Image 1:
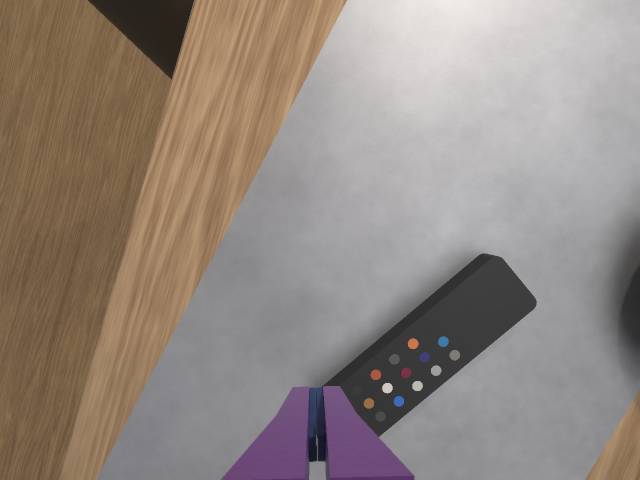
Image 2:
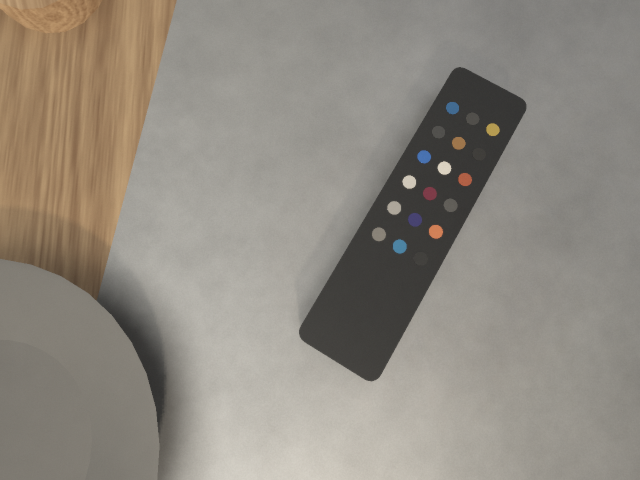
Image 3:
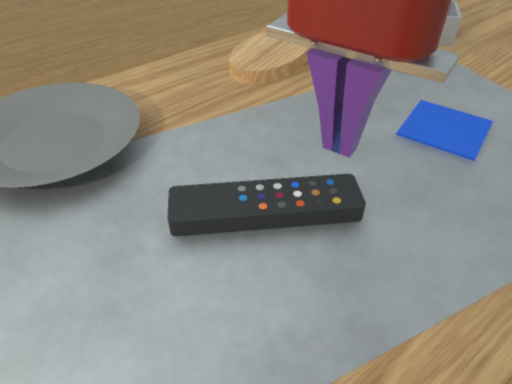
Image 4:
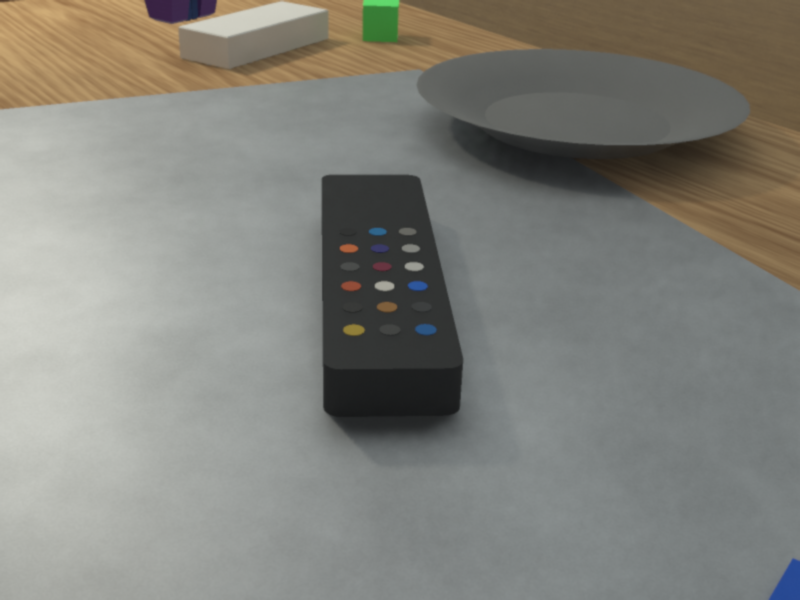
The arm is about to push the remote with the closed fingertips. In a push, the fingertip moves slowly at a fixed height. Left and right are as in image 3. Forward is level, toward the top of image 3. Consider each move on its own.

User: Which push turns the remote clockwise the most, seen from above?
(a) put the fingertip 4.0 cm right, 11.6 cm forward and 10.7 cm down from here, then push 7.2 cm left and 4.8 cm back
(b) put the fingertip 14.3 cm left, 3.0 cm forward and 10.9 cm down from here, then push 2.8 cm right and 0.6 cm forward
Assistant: (a)

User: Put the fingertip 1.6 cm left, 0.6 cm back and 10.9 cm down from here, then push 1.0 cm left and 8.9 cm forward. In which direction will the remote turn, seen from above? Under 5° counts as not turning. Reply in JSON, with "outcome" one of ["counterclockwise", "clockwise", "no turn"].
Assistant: {"outcome": "counterclockwise"}

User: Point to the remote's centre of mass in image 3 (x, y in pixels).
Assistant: (265, 203)

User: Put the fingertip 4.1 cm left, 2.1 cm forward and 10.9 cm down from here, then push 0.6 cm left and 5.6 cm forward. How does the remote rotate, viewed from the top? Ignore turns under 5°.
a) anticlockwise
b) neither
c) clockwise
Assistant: c

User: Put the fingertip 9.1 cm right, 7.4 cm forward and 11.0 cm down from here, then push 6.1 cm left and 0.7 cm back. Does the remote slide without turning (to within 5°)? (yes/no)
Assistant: yes

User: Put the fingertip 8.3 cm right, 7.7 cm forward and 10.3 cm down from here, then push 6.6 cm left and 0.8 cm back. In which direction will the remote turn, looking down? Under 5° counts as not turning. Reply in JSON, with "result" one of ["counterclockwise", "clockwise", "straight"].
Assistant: {"result": "straight"}

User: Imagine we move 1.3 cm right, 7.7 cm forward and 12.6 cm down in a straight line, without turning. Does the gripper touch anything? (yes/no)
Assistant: yes
